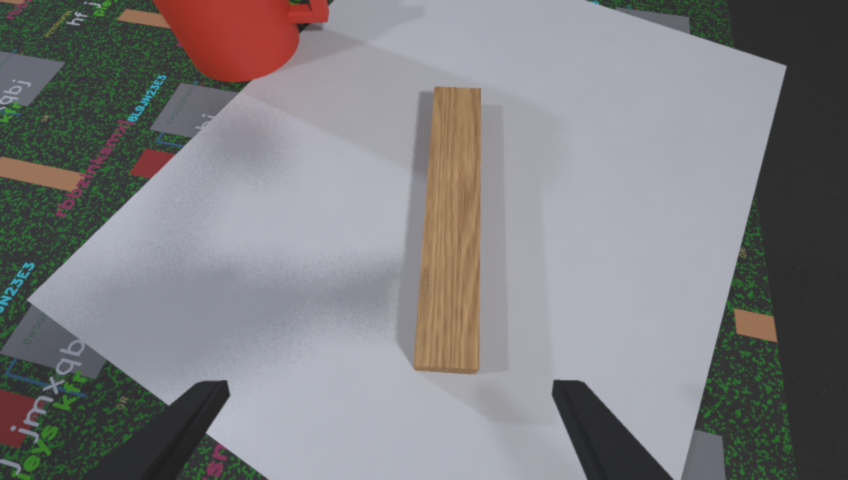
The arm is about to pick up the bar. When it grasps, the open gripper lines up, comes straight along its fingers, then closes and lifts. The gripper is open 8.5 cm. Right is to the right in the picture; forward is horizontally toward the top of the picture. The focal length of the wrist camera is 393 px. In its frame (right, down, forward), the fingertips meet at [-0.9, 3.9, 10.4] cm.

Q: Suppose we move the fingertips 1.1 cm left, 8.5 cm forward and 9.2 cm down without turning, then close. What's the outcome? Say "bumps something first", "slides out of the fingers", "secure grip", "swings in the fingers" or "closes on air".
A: bumps something first

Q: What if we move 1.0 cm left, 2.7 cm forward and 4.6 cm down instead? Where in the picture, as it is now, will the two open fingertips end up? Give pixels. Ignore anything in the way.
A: [271, 324] and [483, 324]

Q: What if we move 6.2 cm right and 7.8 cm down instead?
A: [448, 402] and [641, 402]

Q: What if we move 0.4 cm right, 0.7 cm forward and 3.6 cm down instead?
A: [292, 375] and [531, 374]
